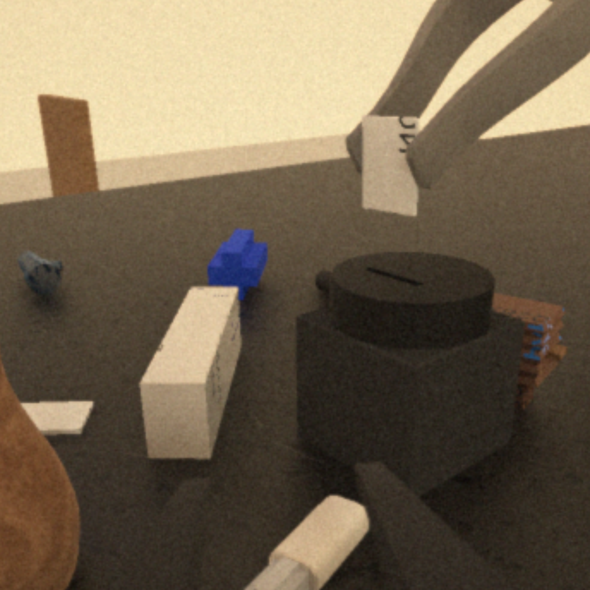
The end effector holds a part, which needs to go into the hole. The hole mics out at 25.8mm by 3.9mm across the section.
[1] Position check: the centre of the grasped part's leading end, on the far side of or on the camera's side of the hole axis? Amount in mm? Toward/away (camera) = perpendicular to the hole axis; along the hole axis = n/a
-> Far side, 11.7 mm

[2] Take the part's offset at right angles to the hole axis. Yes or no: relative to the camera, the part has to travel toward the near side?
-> Yes

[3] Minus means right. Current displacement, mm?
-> 2.4 mm

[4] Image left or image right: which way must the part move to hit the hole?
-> Image right

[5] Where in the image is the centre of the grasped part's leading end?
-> [388, 211]

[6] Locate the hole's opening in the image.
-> [393, 276]

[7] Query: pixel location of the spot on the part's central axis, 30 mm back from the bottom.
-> [389, 123]

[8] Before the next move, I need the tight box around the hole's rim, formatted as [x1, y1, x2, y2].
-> [363, 267, 425, 286]

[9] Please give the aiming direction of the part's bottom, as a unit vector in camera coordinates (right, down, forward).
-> [0.03, 0.92, 0.38]

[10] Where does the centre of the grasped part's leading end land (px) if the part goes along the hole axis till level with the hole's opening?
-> [386, 266]
